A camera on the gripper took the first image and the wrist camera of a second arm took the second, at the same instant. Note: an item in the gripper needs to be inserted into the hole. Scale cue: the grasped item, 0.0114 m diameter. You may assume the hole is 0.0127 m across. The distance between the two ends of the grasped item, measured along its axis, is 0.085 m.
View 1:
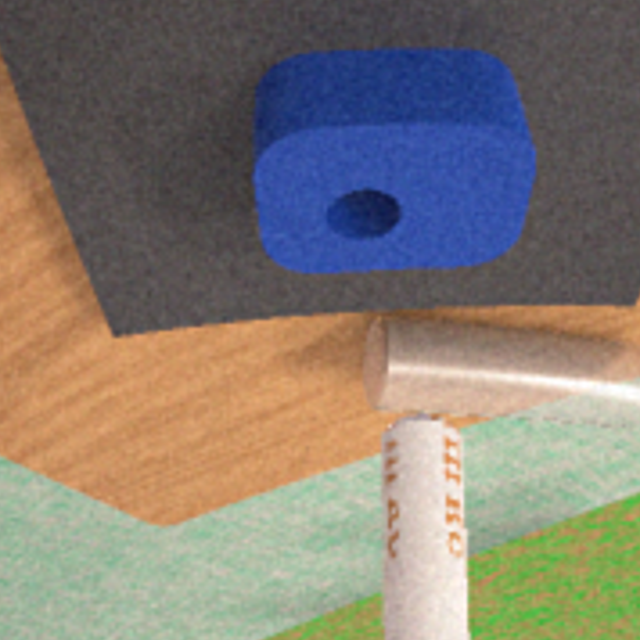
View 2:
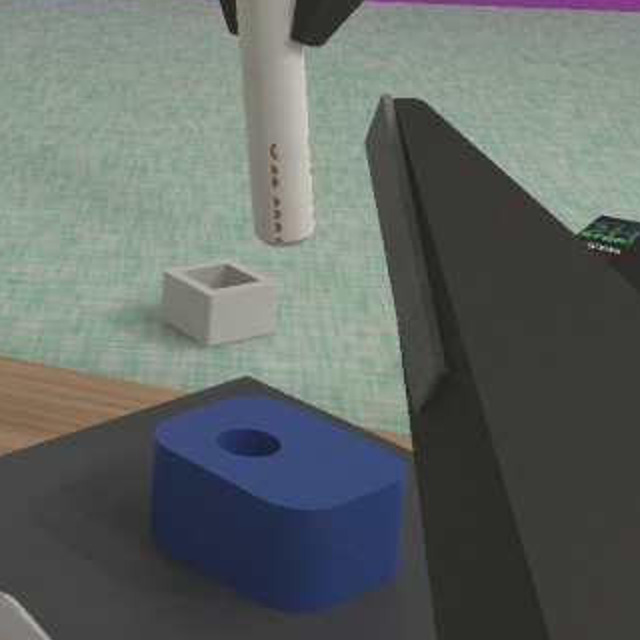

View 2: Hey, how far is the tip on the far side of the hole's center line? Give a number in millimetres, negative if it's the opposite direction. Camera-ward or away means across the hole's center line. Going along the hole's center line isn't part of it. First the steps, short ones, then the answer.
View 2: tip at (285, 239), hole at (248, 442)
View 1: tip at (420, 425), hole at (363, 215)
Let g be the gap along the axis, d the offset away from view 2's camera, and s the offset to the right in view 2
s ≈ 4.3 mm
In view 2 it looks 38.1 mm out along the axis: 0.9 g + 0.43 d = 38.1
In view 1 it looks 30.9 mm out along the axis: 0.72 g - 0.55 d - 0.43 s = 30.9
Solving: g = 43.5 mm, d = -2.5 mm
So: -2.5

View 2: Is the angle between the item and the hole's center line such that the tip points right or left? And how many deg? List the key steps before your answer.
Tip at (285, 239)
30 mm back along its center line: (273, 86)
If it were straight, that would be at (295, 84)
The difference has a component of 21.4 px left
At about 5.55 px/mm, that's 21.4 / 5.55 = 3.9 mm
Its tail end leans asin(3.9 / 30) = 7° that way, so its tip points right
So: Right, 7 deg

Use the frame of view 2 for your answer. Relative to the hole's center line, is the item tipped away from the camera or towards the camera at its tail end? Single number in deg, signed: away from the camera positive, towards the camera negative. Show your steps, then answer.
Tip at (285, 239)
30 mm back along its center line: (273, 86)
If it were straight, that would be at (295, 84)
The difference has a component of 1.2 px towards the camera
At about 1.19 px/mm, that's 1.2 / 1.19 = 1.0 mm
Its tail end leans asin(1.0 / 30) = 2° that way, so its tip points away from the camera
So: -2

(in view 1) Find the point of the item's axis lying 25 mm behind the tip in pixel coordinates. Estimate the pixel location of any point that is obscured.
(425, 594)

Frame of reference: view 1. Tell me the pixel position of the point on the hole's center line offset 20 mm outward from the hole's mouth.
(372, 304)

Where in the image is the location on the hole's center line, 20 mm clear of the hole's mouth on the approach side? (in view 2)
(254, 348)

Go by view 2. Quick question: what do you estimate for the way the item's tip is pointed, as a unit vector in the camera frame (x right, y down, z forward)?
[0.12, 0.96, 0.26]

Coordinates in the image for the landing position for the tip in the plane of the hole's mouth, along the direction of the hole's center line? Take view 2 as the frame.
(270, 450)

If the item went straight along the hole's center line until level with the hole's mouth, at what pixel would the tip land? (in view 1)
(393, 210)

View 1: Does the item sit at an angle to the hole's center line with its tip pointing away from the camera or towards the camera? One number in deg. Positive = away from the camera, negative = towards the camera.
-6

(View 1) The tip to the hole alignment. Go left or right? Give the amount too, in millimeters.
Left, 5.1 mm

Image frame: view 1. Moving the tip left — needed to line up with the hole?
Yes
